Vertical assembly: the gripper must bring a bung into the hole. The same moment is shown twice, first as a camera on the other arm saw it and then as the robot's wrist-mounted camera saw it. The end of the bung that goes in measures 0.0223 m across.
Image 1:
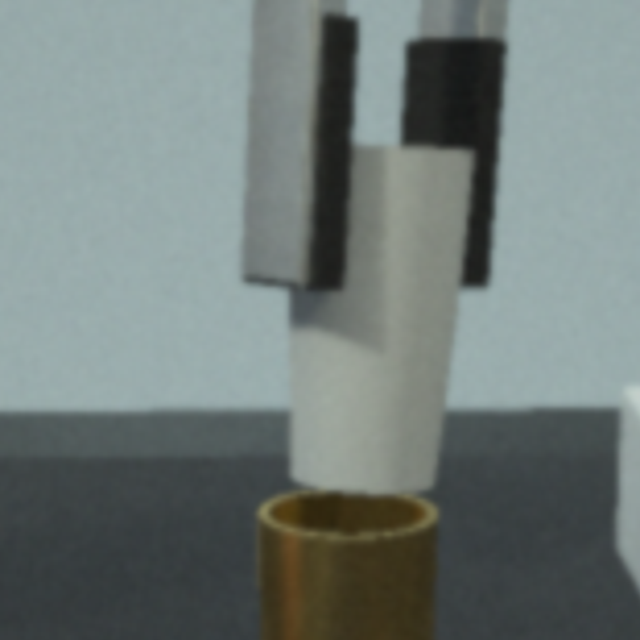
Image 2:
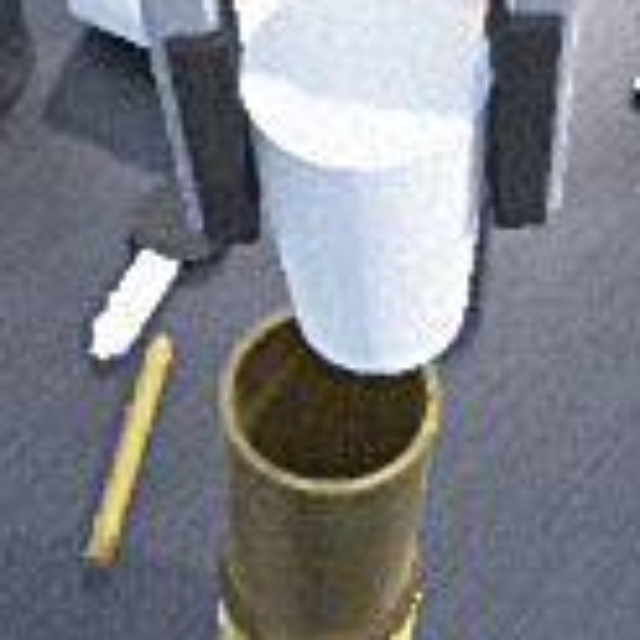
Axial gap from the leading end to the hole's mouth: 7 mm
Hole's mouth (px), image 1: (348, 511)
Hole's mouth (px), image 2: (330, 394)
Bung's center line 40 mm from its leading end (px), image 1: (380, 176)
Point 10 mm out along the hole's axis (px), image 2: (333, 351)
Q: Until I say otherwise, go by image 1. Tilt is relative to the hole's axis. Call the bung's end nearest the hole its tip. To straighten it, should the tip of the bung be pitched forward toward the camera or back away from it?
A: The tip should be pitched back away from the camera.
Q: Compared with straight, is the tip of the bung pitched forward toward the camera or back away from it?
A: The tip is pitched forward toward the camera.
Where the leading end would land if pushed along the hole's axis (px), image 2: (376, 332)
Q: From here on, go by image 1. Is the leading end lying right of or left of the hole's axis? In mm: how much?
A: Right, 2 mm
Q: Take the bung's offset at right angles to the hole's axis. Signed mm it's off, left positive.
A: -2 mm
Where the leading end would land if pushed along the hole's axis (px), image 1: (362, 532)
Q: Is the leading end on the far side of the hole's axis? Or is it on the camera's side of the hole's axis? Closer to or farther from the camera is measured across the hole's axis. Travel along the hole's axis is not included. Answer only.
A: Camera's side
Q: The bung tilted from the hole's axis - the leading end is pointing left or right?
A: Left
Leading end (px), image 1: (362, 479)
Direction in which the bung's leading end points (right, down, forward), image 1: [-0.05, 0.98, 0.20]
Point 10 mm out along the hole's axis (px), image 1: (348, 443)
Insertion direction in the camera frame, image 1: [0.00, 0.96, 0.27]
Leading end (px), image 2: (380, 299)
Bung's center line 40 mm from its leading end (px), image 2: (367, 90)
